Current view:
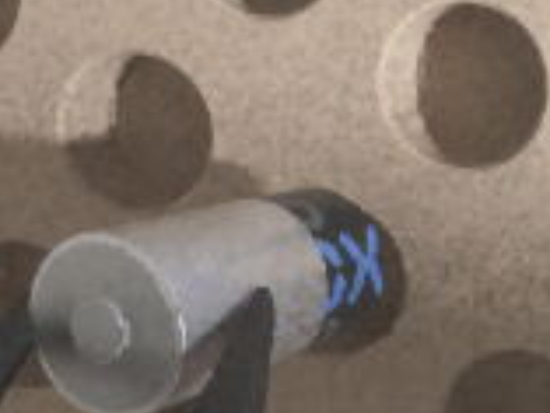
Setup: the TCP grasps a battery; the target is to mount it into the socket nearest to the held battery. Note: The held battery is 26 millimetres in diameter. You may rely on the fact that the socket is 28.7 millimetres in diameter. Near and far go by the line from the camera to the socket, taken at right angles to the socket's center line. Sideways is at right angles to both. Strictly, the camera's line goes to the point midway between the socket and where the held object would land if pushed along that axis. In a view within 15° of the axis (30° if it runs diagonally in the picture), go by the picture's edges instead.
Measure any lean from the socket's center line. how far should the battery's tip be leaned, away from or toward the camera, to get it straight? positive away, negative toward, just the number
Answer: +10°
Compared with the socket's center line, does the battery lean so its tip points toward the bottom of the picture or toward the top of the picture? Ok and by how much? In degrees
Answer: 6 degrees down
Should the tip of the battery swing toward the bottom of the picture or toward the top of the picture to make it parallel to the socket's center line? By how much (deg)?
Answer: 6 degrees up
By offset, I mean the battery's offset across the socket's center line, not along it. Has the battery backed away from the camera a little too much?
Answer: No
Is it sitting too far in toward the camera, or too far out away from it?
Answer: Too far in toward the camera
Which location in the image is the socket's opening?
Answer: (325, 280)
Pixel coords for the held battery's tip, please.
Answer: (318, 261)
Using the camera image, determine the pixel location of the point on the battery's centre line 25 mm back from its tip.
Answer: (223, 291)
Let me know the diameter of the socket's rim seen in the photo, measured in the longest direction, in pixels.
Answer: 159
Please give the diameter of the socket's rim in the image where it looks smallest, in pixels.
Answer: 146
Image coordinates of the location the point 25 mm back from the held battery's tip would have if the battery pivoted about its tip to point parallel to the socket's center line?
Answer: (253, 294)
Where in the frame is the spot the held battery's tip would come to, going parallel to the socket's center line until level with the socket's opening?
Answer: (344, 248)
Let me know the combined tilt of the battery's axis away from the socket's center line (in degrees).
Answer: 12
